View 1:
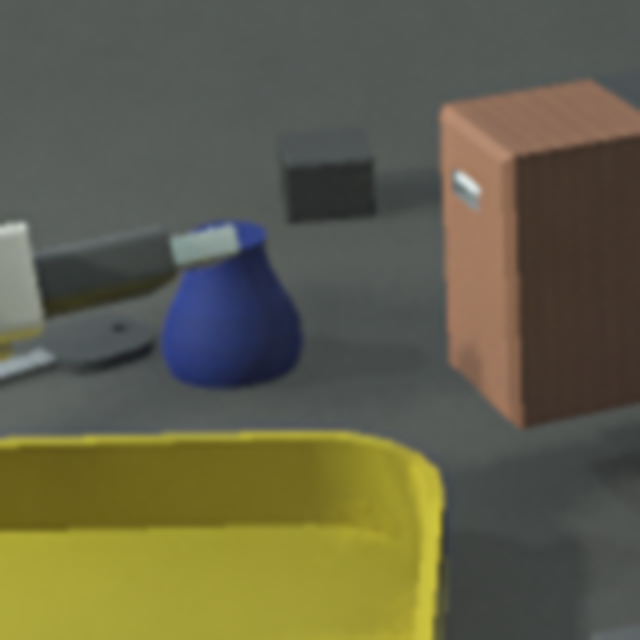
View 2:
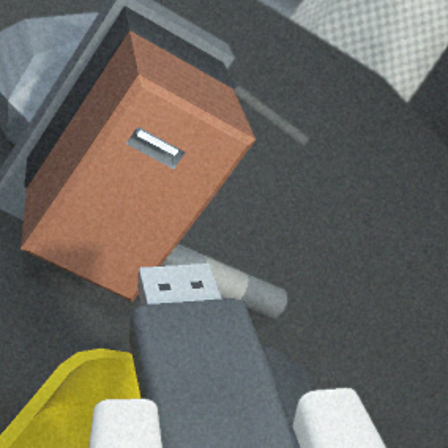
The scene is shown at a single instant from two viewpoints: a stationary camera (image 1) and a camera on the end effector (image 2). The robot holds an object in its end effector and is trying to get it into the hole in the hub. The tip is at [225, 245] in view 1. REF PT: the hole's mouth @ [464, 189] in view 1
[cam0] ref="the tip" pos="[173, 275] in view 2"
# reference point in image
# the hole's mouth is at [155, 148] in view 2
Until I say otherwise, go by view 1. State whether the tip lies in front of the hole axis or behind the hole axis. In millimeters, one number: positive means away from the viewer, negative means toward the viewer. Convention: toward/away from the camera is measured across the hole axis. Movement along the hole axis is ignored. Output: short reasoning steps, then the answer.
View 1: tip at [225, 245], hole at [464, 189]
View 2: tip at [173, 275], hole at [155, 148]
Let g be the gap along the axis, d the offset away from view 1's camera, and s the offset downward in view 1
s ≈ 2.1 mm
In view 1 it looks 40.9 mm out along the axis: 0.94 g + 0.35 d = 40.9
In view 2 it looks -1.2 mm across the axis (right is positive): -0.93 d - 0.36 s = -1.2
Solving: g = 43.3 mm, d = 0.5 mm
Final answer: 0.5

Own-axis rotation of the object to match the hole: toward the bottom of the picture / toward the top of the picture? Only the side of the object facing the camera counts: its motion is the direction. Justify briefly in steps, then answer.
Across its tip, its midline runs from [221, 232] to [228, 258]
Matched to the hole, that would run from [224, 233] to [225, 258]
So it's rolled about 30° toward the top of the picture
Final answer: Down

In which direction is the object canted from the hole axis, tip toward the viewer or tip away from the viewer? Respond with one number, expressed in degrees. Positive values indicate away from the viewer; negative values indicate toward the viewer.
5

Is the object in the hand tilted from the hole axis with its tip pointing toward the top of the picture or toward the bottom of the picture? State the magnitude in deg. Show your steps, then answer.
Tip at [225, 245]
30 mm back along its center line: [53, 283]
If it were straight, that would be at [48, 277]
The difference has a component of 6.9 px toward the bottom of the picture
At about 6.21 px/mm, that's 6.9 / 6.21 = 1.1 mm
Its tail end leans asin(1.1 / 30) = 2° that way, so its tip points toward the top of the picture
Final answer: 2° up
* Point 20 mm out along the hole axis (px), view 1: [356, 209]
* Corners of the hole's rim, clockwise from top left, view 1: [451, 166], [478, 187], [479, 213], [452, 191]
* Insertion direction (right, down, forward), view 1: [0.91, -0.13, 0.39]
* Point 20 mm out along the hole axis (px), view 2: [165, 195]
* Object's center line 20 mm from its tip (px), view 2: [197, 356]
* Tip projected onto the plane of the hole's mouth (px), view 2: [151, 156]
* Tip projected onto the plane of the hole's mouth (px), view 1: [466, 201]

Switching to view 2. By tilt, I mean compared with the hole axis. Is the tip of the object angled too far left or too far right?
Too far left

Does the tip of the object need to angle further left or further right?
Further right
